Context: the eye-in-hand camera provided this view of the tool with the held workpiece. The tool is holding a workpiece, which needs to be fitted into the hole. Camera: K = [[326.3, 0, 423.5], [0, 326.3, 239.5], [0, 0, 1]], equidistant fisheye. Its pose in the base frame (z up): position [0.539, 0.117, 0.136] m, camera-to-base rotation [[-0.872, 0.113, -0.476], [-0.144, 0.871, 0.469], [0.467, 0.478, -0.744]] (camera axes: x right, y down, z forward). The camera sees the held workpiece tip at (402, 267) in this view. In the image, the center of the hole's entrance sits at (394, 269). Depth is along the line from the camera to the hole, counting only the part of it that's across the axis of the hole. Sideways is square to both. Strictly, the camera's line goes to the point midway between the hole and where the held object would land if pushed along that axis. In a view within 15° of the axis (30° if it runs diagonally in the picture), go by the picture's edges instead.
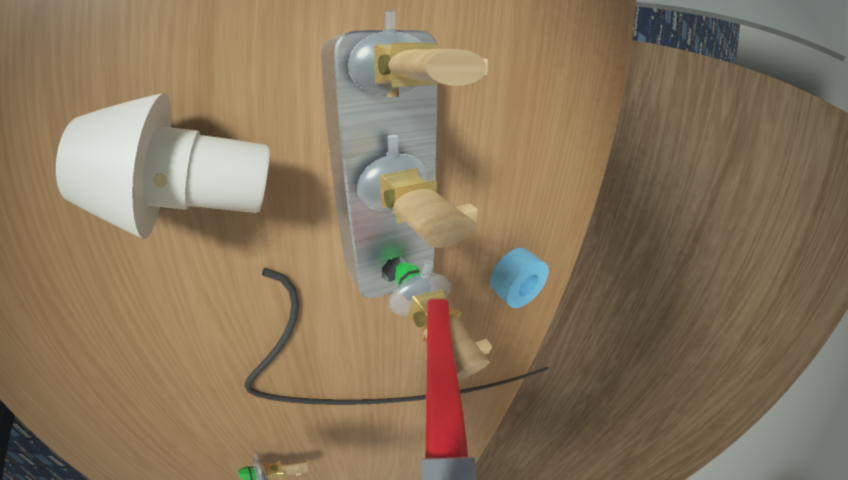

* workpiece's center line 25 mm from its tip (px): (428, 306)
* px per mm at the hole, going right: 2.2
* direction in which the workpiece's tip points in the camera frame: [-0.46, -0.58, 0.67]

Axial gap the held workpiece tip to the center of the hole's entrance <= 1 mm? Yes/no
yes
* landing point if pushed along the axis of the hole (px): (401, 266)

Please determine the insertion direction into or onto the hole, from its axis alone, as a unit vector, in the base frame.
[0.00, 0.00, -1.00]

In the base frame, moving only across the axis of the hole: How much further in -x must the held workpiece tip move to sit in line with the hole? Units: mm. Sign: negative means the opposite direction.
-3

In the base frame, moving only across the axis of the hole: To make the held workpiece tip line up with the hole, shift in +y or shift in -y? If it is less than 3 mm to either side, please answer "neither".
neither

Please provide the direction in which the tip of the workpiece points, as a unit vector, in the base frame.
[0.01, -0.12, -0.99]

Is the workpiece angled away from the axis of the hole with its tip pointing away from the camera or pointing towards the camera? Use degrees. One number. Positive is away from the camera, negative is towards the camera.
-6

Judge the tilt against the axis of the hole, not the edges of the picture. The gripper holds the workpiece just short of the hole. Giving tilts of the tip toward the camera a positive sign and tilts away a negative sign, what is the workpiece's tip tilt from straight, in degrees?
+6°
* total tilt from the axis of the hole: 7°
